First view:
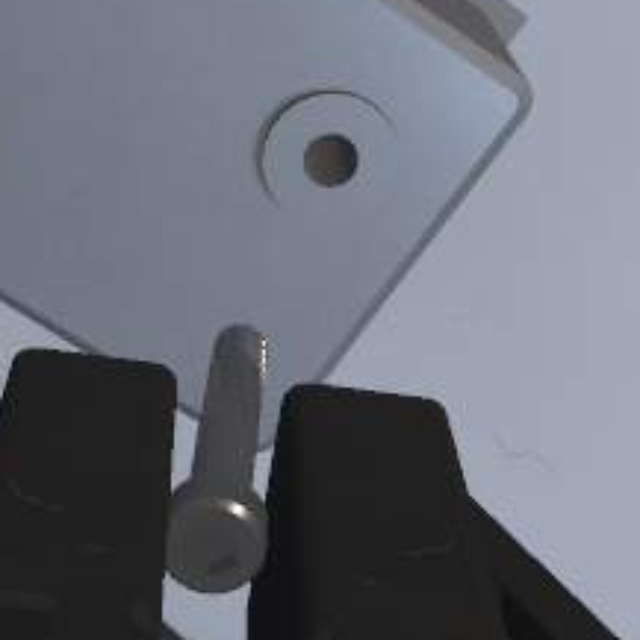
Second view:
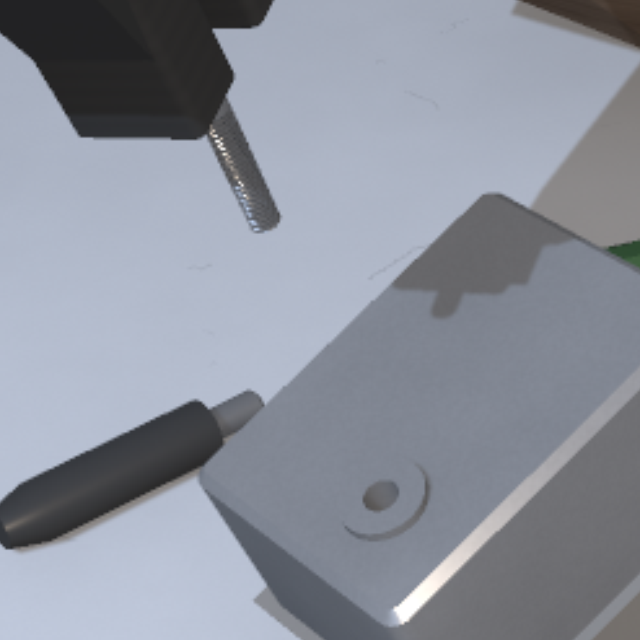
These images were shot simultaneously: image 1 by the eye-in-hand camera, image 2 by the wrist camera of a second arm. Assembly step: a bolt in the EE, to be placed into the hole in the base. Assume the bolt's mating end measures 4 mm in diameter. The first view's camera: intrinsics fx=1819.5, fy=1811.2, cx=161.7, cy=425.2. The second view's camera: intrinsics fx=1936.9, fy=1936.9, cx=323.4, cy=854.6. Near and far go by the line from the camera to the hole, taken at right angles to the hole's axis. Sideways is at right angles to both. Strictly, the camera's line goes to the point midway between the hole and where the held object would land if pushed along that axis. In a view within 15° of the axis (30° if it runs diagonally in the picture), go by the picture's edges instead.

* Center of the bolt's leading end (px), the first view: (240, 348)
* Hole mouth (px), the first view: (330, 160)
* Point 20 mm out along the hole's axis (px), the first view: (342, 226)
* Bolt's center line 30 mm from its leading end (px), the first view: (212, 537)
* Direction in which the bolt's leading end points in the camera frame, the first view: [0.09, -0.40, 0.91]
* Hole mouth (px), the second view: (380, 495)
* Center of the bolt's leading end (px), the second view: (265, 222)
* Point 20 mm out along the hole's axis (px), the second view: (329, 401)
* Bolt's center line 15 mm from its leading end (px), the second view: (218, 121)
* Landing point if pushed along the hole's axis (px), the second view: (382, 444)
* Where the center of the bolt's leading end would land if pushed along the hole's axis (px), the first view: (238, 180)
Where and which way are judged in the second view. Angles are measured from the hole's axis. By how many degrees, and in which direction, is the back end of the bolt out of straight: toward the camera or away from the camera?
3°, away from the camera
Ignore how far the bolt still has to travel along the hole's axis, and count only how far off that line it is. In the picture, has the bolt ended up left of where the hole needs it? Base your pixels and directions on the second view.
No
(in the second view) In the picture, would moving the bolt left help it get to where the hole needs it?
Yes
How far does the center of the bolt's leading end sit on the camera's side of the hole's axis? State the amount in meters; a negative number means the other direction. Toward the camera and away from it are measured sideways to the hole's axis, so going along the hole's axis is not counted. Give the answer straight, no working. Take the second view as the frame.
-0.008
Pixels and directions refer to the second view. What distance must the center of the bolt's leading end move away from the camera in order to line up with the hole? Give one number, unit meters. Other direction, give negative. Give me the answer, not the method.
-0.008
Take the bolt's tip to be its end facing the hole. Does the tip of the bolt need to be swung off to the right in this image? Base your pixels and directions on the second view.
Yes.
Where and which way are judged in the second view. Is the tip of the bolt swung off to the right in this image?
No.
